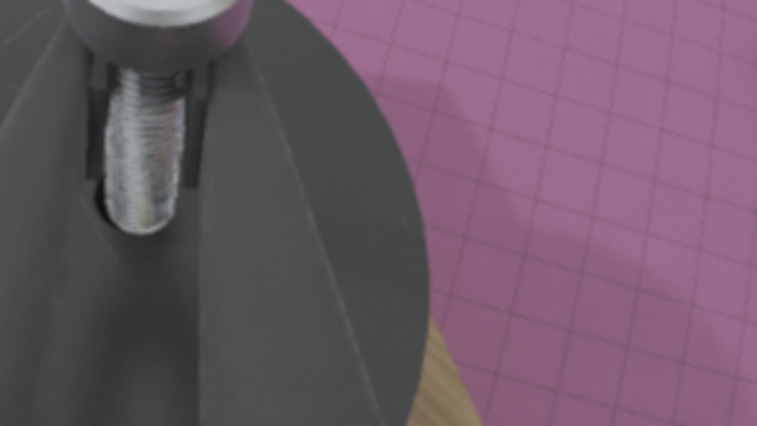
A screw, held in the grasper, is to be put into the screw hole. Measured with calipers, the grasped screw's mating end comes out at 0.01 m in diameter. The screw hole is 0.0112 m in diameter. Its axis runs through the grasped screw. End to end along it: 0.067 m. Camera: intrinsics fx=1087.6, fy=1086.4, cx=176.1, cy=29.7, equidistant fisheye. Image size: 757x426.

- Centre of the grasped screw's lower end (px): (140,203)
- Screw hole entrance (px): (131,196)
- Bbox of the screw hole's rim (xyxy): [93, 162, 169, 232]
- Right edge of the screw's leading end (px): (173,202)
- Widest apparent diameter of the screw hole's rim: 76 px
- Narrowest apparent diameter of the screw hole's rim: 69 px
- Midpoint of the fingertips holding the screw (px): (152,47)
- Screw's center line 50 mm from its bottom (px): (154,27)
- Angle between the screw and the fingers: 59°
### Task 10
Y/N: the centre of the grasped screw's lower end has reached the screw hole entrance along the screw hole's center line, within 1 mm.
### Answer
Yes
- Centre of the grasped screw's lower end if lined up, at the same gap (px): (131,195)
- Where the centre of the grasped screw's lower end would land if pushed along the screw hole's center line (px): (140,204)
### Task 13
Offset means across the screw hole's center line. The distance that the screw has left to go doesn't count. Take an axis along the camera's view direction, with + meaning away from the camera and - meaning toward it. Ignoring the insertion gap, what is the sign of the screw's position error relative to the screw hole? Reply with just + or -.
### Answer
-
